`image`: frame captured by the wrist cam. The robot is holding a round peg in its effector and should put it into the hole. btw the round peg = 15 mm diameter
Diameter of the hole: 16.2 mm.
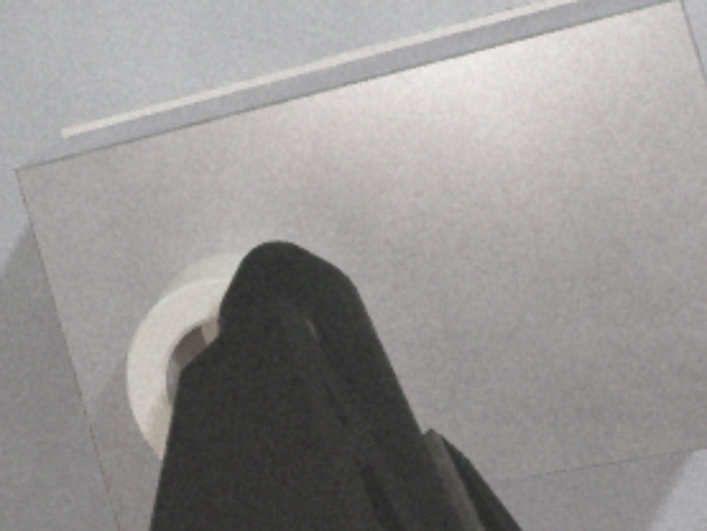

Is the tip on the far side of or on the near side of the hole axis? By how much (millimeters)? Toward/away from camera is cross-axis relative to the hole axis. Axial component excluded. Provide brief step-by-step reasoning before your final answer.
Tip at x=276, y=277, hole at x=233, y=389
Gap along the axis ≈ 5.4 mm
Pushed straight in, it lands at x=281, y=263
Its miss has a component of 134.7 px to the near side
Scale that way ≈ 8.33 px/mm
Offset = 134.7 / 8.33 = 16.2 mm
Answer: Near side, 16.2 mm
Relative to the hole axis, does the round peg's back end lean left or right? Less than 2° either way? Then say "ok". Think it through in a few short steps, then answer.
Tip at x=276, y=277
10 mm back along its center line: x=292, y=325
If it were straight, that would be at x=265, y=305
The difference has a component of 32.4 px right
At about 10.15 px/mm, that's 32.4 / 10.15 = 3.2 mm
Its back end leans asin(3.2 / 10) = 19° that way, so its tip points left
Answer: Right
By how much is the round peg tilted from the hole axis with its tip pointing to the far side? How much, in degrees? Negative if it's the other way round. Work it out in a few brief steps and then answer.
Tip at x=276, y=277
10 mm back along its center line: x=292, y=325
If it were straight, that would be at x=265, y=305
The difference has a component of 9.8 px to the far side
At about 9.45 px/mm, that's 9.8 / 9.45 = 1.0 mm
Its back end leans asin(1.0 / 10) = 6° that way, so its tip points to the near side
Answer: -6
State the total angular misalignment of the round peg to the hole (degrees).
20°
